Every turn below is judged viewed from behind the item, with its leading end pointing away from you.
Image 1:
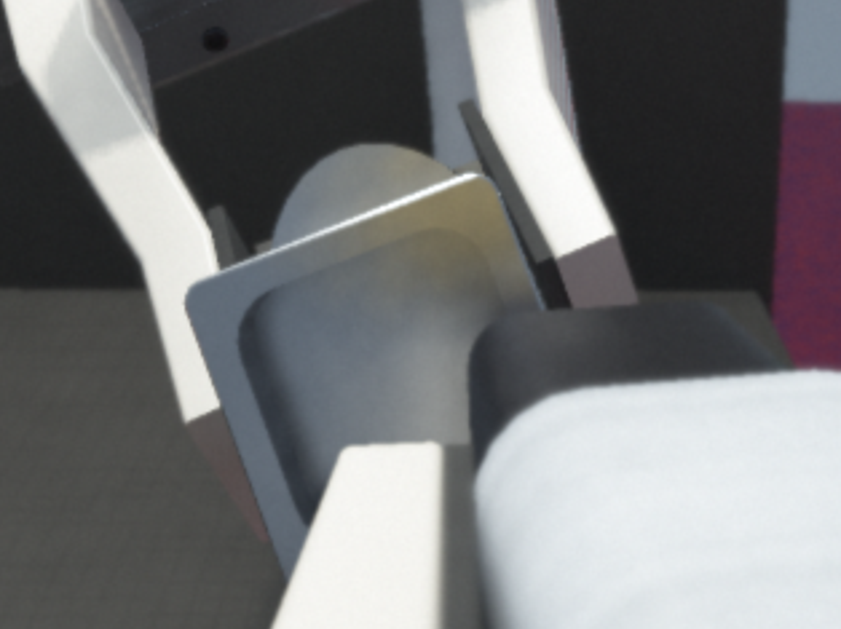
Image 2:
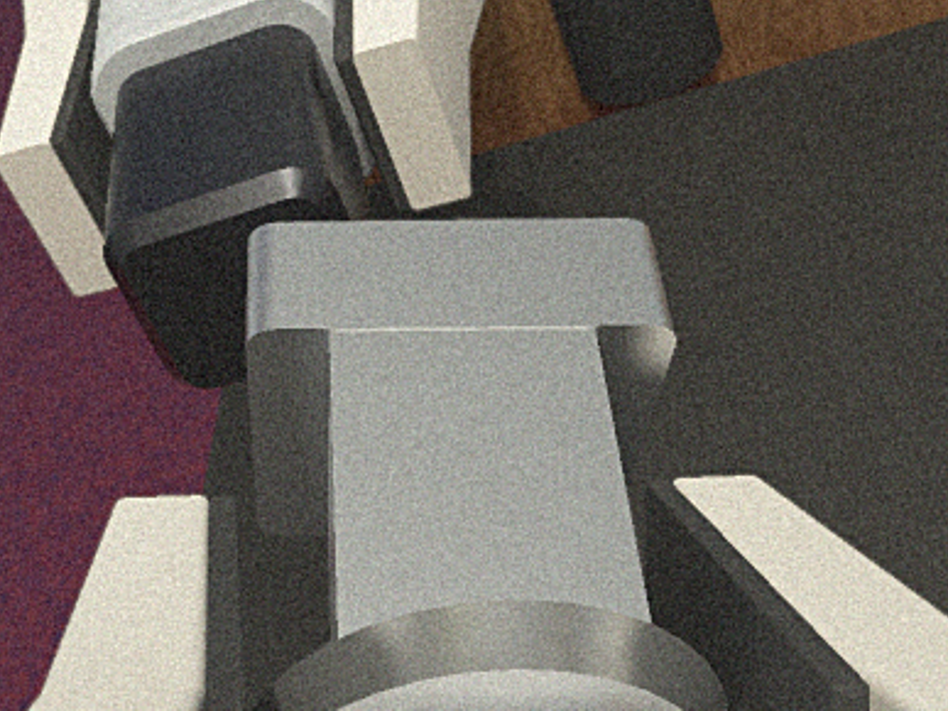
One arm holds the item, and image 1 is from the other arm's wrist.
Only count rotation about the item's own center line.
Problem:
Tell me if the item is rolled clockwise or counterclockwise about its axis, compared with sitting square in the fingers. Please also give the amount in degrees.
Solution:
2° counterclockwise
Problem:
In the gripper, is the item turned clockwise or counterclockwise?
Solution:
counterclockwise
